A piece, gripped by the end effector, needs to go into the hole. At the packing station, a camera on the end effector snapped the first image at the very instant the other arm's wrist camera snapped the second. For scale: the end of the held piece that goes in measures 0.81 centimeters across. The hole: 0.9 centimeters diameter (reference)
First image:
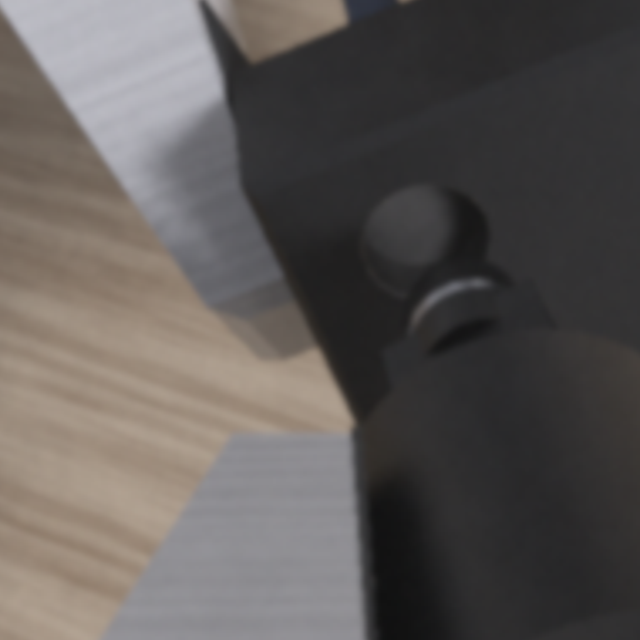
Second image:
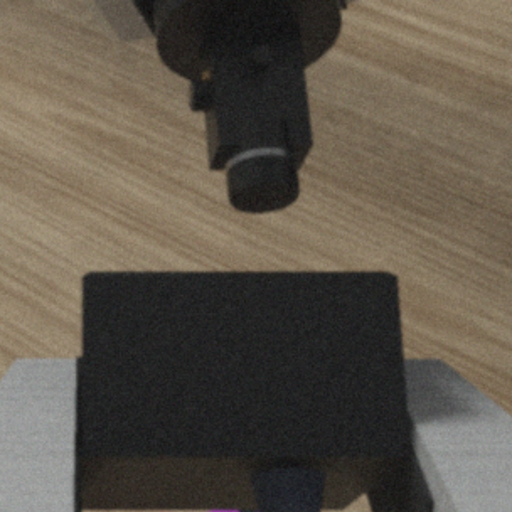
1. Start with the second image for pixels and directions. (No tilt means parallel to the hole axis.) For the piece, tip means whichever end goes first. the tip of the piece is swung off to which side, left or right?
right
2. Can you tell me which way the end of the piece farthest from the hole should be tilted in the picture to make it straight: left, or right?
Right
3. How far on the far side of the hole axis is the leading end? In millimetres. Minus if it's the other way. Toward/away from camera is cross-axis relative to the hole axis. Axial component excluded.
-1.0
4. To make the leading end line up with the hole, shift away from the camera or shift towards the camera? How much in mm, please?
1.0 mm away
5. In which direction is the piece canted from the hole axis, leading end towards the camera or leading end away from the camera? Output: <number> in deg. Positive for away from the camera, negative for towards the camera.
-1.1
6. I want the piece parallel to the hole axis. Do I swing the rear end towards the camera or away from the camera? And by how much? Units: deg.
1.1 degrees towards
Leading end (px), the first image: (460, 308)
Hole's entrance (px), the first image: (427, 243)
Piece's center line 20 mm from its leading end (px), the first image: (518, 477)
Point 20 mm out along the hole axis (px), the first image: (460, 391)
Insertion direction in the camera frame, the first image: [-0.05, -0.58, 0.81]
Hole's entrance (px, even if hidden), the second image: (279, 298)
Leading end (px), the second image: (264, 198)
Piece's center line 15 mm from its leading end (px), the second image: (252, 80)
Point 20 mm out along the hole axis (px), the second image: (272, 134)
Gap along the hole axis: 11.6 mm
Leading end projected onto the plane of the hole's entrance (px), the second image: (268, 296)
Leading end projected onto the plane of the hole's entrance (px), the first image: (441, 226)
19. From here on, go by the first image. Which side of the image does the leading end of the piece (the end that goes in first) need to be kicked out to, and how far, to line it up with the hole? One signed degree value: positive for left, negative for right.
-2.9°
